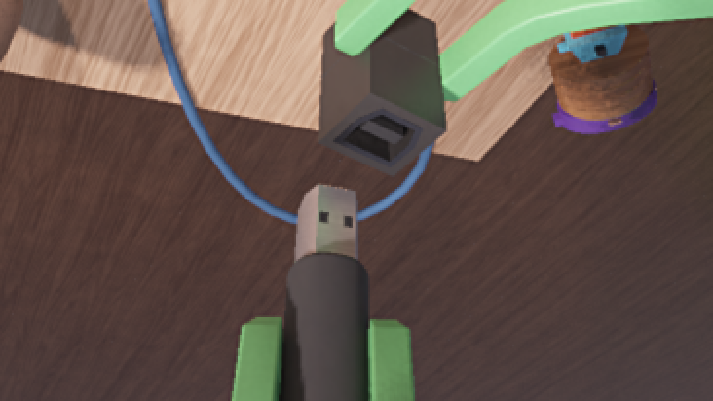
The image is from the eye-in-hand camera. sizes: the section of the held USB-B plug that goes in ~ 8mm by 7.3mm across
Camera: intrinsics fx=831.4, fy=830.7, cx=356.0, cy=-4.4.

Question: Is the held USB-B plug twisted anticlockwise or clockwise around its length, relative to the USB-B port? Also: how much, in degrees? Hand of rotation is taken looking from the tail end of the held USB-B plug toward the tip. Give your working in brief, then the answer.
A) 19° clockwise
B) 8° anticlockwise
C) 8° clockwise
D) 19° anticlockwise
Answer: Across its tip, its midline runs from (304, 196) to (356, 205)
Matched to the USB-B port, that would run from (307, 191) to (352, 210)
So it's rolled about 19° anticlockwise
Final answer: D
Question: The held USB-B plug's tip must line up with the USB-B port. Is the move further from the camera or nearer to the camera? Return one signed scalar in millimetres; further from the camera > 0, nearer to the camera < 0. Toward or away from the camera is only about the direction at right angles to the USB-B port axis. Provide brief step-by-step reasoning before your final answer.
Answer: Tip at (330, 201), USB-B port at (382, 136)
Gap along the axis ≈ 6.3 mm
Pushed straight in, it lands at (331, 166)
Its miss has a component of 30.1 px further from the camera
Scale that way ≈ 4.21 px/mm
Offset = 30.1 / 4.21 = 7.1 mm
Final answer: -7.1
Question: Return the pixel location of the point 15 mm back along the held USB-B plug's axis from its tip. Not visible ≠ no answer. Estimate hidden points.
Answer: (327, 293)
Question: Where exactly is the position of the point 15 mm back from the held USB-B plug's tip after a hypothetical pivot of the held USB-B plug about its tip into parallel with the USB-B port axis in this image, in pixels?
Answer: (327, 294)
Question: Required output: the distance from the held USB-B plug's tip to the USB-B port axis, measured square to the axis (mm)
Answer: 10.5
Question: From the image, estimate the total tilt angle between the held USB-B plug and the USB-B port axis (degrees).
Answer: 1
